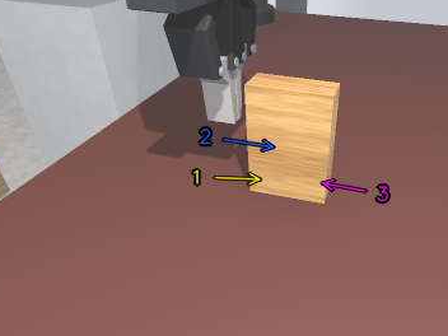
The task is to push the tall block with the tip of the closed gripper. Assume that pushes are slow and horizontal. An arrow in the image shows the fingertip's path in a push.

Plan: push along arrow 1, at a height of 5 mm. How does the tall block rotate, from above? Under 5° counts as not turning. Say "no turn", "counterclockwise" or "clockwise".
no turn

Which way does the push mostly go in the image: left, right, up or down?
right
